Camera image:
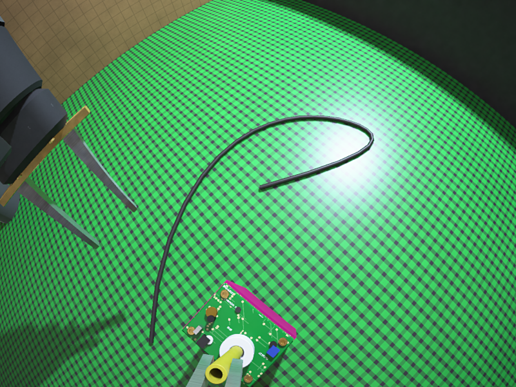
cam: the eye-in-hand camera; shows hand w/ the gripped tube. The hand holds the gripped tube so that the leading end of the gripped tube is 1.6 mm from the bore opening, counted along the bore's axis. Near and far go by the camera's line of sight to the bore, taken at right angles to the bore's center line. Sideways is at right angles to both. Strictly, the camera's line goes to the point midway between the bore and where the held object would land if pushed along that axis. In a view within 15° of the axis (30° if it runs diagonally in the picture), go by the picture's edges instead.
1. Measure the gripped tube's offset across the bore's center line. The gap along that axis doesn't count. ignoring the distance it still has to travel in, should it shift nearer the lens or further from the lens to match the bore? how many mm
further from the lens, 1.1 mm
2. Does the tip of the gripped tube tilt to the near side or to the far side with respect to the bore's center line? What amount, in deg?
6° to the far side
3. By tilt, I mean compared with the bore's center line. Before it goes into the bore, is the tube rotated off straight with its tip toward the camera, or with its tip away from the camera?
It's rotated with its tip away from the camera.
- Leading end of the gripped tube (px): (236, 352)
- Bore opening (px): (236, 353)
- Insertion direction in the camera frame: [0.04, 0.34, 0.94]
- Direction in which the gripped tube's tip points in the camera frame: [0.03, 0.44, 0.90]
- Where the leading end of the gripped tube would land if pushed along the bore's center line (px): (236, 351)
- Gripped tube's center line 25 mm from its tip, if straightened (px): (230, 362)
